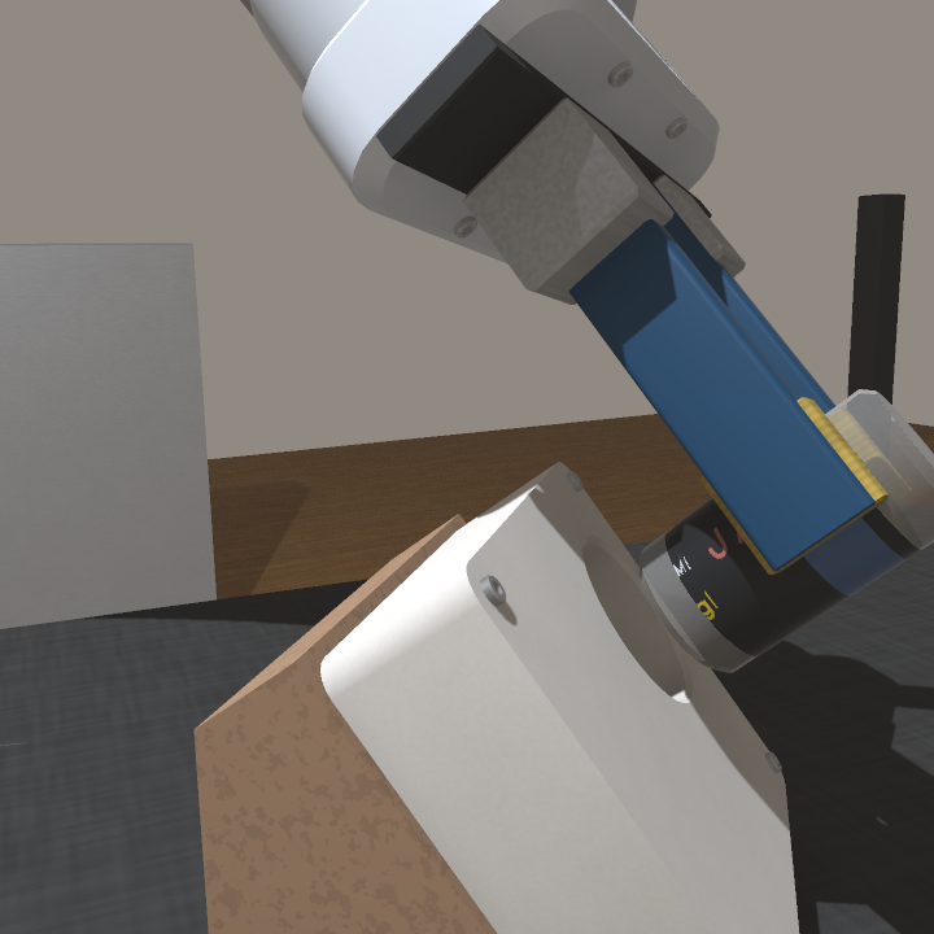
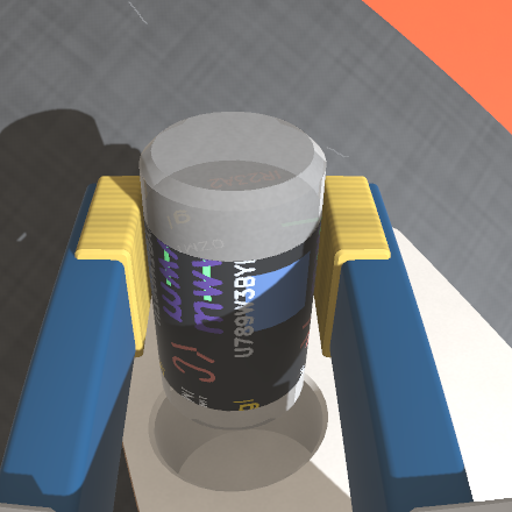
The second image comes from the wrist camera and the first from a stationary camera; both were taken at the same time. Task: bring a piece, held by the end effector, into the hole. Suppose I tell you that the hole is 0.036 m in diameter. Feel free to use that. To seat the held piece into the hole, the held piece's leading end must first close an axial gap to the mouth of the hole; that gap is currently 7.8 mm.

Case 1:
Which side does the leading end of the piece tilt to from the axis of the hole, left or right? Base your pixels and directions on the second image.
left
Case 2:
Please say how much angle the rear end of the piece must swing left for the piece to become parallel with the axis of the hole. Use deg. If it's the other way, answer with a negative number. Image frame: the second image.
5
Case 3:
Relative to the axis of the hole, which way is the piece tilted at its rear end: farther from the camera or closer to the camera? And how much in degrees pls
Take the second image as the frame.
4° closer
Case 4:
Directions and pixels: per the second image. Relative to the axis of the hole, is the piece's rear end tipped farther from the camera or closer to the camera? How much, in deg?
4° closer
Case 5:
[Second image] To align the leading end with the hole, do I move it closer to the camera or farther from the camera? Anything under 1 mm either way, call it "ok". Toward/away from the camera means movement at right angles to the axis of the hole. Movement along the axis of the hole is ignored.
closer
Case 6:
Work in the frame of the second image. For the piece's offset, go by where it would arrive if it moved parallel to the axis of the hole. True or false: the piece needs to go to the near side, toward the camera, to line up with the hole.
True
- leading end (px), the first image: (681, 613)
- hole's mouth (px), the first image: (638, 616)
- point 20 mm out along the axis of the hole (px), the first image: (724, 564)
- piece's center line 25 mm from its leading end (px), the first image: (786, 541)
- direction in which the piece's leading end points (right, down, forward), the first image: [-0.70, 0.60, 0.39]
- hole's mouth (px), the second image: (237, 417)
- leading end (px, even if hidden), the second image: (232, 379)
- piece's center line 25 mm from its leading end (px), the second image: (232, 289)
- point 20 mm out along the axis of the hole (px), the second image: (227, 349)
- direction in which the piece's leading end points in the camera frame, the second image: [0.00, 0.81, 0.58]
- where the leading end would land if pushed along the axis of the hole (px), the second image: (236, 403)
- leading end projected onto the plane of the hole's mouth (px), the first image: (648, 633)
